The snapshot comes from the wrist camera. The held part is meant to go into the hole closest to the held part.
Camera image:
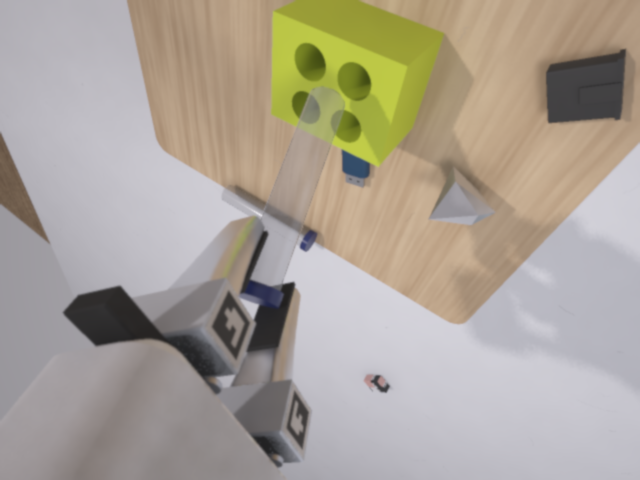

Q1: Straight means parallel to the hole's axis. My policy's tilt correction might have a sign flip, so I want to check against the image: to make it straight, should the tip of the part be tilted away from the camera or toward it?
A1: The tip should be tilted away from the camera.
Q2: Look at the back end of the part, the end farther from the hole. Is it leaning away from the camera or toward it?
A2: Away
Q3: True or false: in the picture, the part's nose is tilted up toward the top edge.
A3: True
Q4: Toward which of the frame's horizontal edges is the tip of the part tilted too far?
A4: Toward the top edge
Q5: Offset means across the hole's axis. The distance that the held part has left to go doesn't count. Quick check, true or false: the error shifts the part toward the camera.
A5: False
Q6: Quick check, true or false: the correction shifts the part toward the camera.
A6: True
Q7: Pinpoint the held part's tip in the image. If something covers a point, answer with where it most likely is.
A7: (327, 98)
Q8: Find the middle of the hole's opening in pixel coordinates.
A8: (354, 82)
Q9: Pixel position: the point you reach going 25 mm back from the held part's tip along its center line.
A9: (310, 146)
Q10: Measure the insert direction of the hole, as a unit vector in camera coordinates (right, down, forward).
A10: [0.51, -0.62, 0.59]
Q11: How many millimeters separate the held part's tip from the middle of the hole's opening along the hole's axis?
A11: 18.8 mm
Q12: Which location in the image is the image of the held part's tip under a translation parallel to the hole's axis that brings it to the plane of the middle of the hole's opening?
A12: (348, 82)
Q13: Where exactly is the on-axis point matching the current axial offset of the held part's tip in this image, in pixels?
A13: (333, 98)
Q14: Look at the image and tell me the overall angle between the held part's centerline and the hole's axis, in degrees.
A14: 27
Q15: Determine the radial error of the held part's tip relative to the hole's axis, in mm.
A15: 2.8
